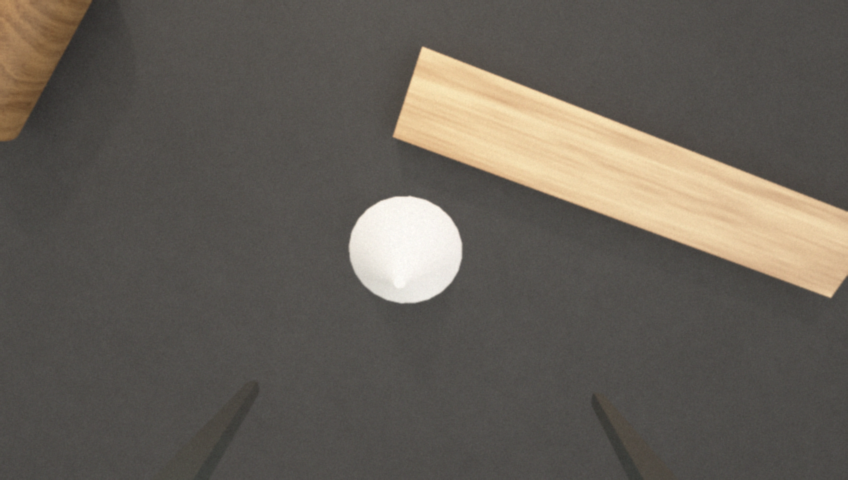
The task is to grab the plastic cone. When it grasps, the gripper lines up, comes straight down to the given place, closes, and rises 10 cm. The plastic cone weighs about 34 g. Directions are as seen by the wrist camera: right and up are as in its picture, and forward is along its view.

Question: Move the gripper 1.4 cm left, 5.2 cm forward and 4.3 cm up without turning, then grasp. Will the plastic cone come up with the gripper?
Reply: No
